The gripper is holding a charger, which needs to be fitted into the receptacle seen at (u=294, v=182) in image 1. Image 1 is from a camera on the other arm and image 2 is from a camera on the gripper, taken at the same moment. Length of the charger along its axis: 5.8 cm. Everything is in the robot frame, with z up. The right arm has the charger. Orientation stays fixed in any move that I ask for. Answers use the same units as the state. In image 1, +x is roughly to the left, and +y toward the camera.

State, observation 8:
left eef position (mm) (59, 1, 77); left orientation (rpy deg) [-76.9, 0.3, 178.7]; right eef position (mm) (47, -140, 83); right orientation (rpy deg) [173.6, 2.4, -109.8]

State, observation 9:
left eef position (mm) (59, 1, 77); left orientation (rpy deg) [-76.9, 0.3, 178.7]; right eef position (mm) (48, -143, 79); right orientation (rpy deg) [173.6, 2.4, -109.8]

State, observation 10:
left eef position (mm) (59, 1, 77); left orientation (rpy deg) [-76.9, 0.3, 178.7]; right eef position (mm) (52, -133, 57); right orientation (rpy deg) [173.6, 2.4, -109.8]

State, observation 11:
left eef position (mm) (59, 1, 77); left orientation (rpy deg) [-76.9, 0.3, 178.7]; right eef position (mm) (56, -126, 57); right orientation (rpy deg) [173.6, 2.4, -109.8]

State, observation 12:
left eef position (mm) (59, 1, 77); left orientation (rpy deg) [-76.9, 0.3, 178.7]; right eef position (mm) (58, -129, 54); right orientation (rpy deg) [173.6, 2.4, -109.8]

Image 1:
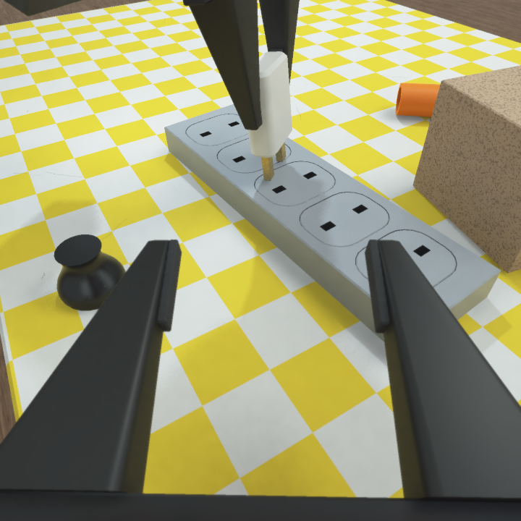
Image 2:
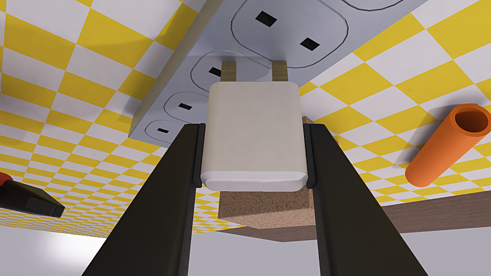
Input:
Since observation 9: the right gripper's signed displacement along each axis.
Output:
(10, 14, -25)
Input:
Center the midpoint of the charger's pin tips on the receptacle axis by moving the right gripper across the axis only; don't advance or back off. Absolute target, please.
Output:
(48, -116, 54)
